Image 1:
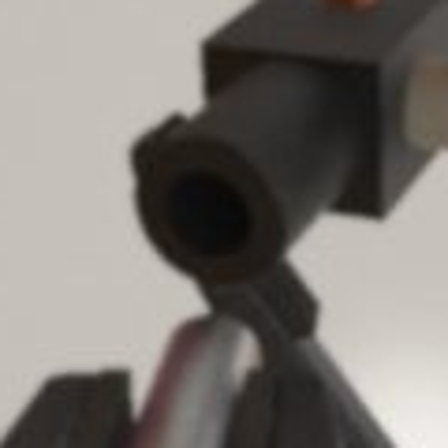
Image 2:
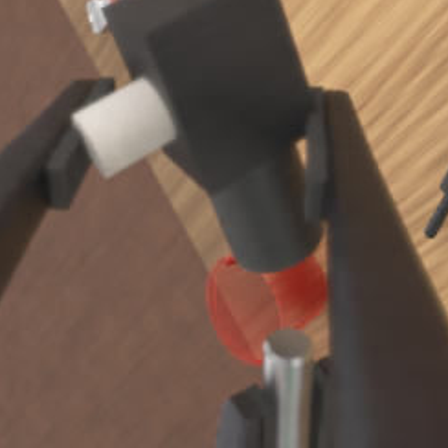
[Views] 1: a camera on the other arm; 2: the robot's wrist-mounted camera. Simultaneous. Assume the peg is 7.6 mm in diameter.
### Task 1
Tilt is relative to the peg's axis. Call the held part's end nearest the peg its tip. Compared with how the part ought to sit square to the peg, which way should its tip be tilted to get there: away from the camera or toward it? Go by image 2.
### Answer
Toward it
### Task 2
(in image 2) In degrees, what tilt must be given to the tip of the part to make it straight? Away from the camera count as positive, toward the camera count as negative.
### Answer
-4°
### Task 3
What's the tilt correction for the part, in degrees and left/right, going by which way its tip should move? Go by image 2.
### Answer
19° left
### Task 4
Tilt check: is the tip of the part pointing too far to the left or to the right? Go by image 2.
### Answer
right
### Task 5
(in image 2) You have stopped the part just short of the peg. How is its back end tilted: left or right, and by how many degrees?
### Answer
Left, 19°
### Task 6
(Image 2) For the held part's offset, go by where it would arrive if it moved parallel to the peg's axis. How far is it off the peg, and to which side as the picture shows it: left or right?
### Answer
2.1 mm to the left
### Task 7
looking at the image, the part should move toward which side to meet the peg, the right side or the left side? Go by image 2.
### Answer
the right side
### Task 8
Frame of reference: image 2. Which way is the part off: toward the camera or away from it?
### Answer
Away from the camera, 6.9 mm.
